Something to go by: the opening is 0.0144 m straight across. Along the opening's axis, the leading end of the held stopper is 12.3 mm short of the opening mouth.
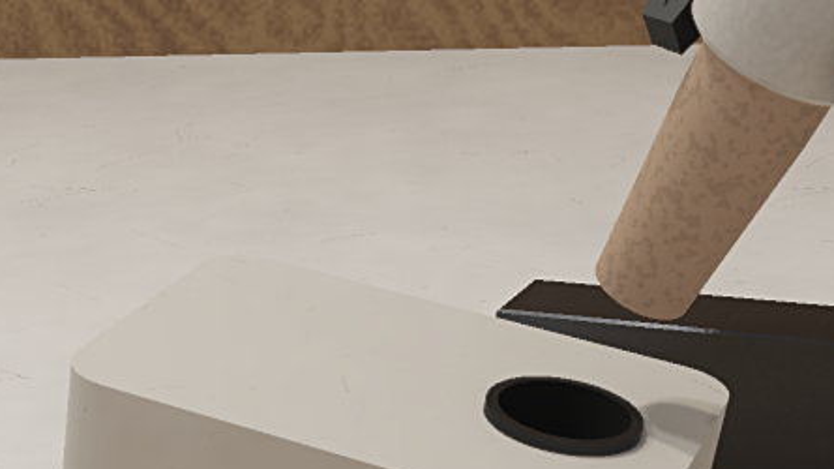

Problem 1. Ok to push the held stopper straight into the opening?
No. Tilt the held stopper's tail end 15.5° left and 10.3° away from the camera, pivoting on its tip. Move the held stopper 5 mm left and 8 mm towards the camera. Then push it straight in.
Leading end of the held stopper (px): (641, 287)
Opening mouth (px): (564, 409)
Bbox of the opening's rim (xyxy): [497, 380, 631, 439]
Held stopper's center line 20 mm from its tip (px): (731, 134)
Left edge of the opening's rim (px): (497, 396)
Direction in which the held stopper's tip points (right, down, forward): [-0.29, 0.70, 0.65]
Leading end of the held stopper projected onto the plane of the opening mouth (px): (618, 390)
